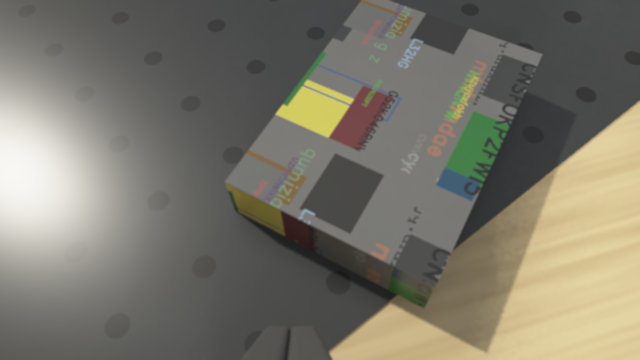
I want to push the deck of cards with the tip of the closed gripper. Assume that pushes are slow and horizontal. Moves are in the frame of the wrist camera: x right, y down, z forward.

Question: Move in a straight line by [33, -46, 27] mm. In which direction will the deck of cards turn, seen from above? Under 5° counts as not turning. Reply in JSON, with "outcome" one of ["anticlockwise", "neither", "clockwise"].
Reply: {"outcome": "anticlockwise"}

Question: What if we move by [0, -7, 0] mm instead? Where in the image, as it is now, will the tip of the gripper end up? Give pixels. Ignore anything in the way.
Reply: [291, 317]
